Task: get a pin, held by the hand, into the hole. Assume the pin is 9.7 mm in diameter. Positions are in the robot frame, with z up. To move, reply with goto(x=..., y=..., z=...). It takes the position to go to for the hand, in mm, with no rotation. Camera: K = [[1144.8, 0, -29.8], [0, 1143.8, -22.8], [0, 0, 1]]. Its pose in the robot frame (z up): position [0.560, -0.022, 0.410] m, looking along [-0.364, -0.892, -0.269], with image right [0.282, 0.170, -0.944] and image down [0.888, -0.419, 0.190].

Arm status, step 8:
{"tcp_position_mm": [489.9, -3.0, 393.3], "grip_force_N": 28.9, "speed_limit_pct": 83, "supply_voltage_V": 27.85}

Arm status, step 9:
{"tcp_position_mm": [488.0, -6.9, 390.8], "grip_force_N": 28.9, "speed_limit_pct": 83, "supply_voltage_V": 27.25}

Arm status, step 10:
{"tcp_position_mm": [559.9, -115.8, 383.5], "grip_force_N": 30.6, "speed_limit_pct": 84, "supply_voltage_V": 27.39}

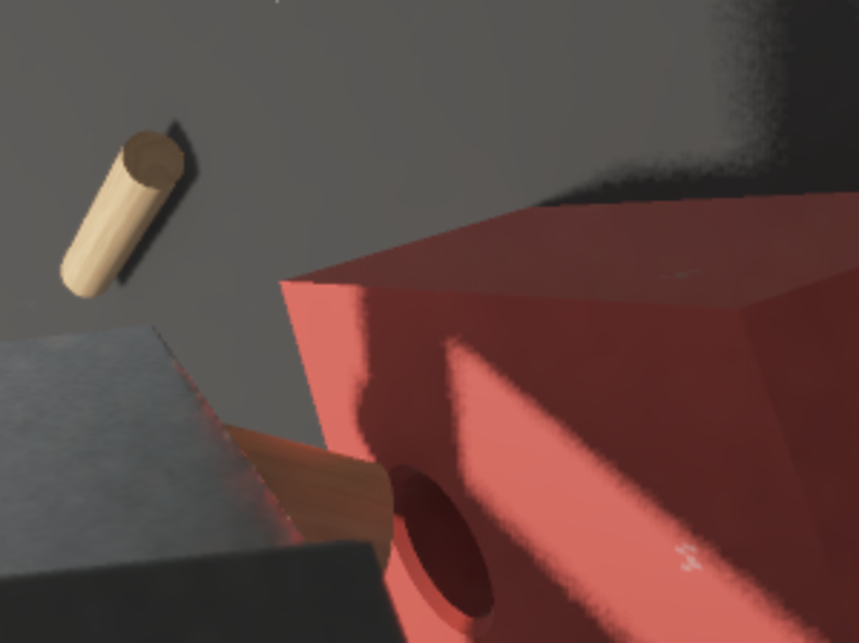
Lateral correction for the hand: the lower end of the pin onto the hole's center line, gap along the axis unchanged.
goto(x=562.1, y=-114.0, z=383.5)

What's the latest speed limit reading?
84%

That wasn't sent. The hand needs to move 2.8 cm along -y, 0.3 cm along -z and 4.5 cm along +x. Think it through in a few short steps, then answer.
Now at [559.9, -115.8, 383.5]
Move by [45.0, -28.0, -3.0]
x: 559.9 + 45.0 = 604.9
y: -115.8 - 28.0 = -143.8
z: 383.5 - 3.0 = 380.5
Final answer: goto(x=604.9, y=-143.8, z=380.5)
